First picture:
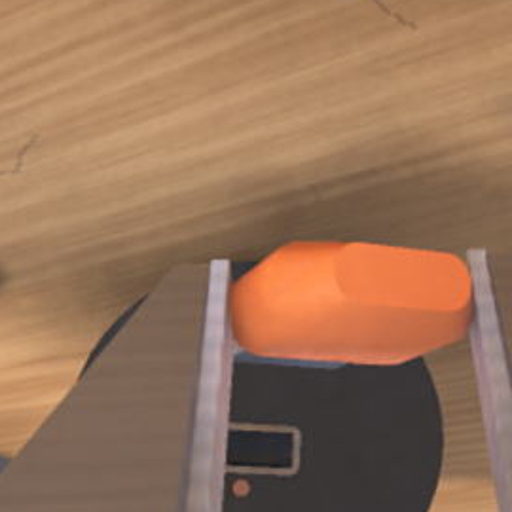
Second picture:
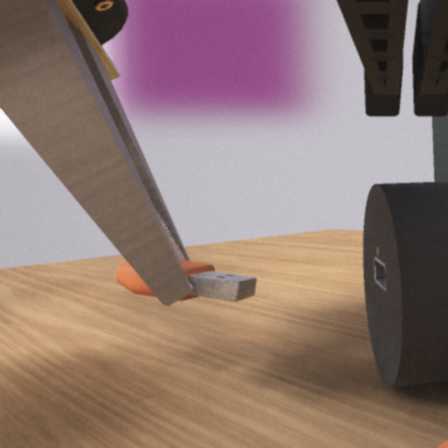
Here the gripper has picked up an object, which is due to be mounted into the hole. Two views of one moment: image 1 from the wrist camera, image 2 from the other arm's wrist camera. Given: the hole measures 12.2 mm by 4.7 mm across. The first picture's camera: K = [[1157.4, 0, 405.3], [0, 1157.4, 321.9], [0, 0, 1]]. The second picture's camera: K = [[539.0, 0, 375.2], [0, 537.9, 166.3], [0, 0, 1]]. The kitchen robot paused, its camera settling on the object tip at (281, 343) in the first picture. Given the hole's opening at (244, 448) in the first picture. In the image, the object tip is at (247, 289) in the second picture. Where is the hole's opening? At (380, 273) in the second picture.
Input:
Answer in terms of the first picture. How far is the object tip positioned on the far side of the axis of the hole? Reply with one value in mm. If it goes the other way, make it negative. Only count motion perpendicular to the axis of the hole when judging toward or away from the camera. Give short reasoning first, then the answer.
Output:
The first picture: tip at (281, 343), hole at (244, 448)
The second picture: tip at (247, 289), hole at (380, 273)
Let g be the gap along the axis, d the offset away from the first picture's camera, and s the offset to the right in the first picture
s ≈ 3.9 mm
In the first picture it looks 10.4 mm out along the axis: 0.27 g + 0.96 d - 0.05 s = 10.4
In the second picture it looks 31.1 mm out along the axis: 0.98 g + 0.02 d + 0.18 s = 31.1
Solving: g = 31.0 mm, d = 2.3 mm
Final answer: 2.3
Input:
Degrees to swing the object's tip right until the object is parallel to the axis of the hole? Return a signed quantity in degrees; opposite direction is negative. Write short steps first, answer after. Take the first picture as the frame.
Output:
Tip at (281, 343)
20 mm back along its center line: (357, 302)
If it were straight, that would be at (286, 259)
The difference has a component of 71.9 px right
At about 11.7 px/mm, that's 71.9 / 11.7 = 6.1 mm
Its rear end leans asin(6.1 / 20) = 18° that way, so its tip points left
Final answer: 18
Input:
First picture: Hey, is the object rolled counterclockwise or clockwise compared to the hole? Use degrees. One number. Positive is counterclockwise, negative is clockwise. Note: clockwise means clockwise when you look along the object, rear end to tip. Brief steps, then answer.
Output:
Across its tip, its midline runs from (281, 365) to (281, 321)
Matched to the hole, that would run from (279, 365) to (283, 322)
So it's rolled about 4° counterclockwise
Final answer: 4
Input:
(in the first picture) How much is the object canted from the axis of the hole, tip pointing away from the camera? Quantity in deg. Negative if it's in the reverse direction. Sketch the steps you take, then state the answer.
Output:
Tip at (281, 343)
20 mm back along its center line: (357, 302)
If it were straight, that would be at (286, 259)
The difference has a component of 35.4 px toward the camera
At about 10.67 px/mm, that's 35.4 / 10.67 = 3.3 mm
Its rear end leans asin(3.3 / 20) = 9° that way, so its tip points away from the camera
Final answer: 9
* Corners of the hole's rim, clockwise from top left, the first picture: (196, 427), (294, 432), (292, 469), (193, 464)
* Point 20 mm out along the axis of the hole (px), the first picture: (242, 397)
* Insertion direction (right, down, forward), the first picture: [-0.12, 0.37, 0.92]
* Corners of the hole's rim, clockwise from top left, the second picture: (374, 259), (384, 267), (385, 287), (375, 278)
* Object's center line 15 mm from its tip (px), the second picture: (187, 280)
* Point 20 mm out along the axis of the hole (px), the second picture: (294, 278)
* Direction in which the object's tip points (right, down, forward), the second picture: [0.98, 0.11, -0.14]
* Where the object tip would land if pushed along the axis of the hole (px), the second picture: (377, 280)
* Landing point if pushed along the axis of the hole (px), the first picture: (276, 431)
